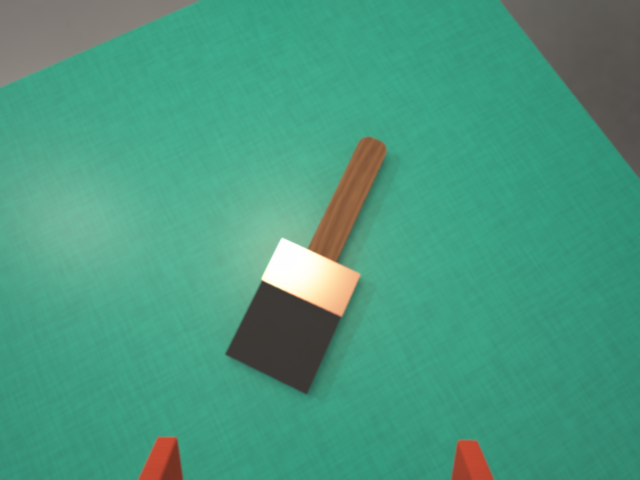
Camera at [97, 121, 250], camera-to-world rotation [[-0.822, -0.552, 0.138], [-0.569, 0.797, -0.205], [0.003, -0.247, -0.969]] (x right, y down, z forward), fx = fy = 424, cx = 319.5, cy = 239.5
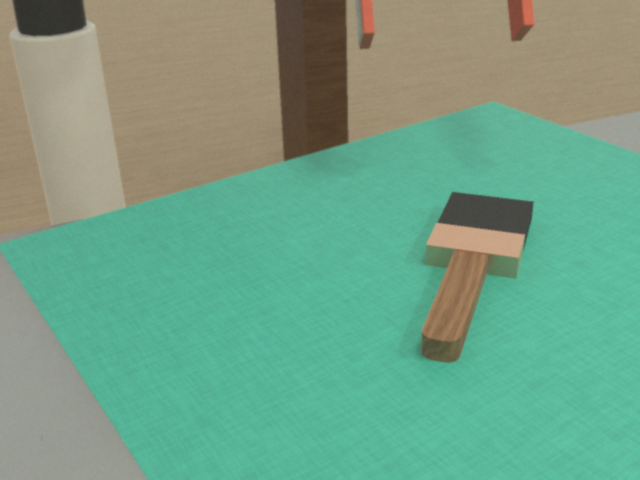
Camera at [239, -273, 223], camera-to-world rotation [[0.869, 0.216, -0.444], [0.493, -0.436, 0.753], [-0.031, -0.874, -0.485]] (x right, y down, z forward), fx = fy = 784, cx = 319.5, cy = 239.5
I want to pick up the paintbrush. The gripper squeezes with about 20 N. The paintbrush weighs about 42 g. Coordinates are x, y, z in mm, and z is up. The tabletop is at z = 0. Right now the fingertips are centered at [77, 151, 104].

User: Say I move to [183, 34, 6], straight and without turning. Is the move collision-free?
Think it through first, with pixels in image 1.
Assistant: Path of the gripper's tip: [317, 468] to [284, 149]
Height above the table: 104 mm to 6 mm
After 162 mm, a finger hits the paintbrush at [366, 192].
Answer: No
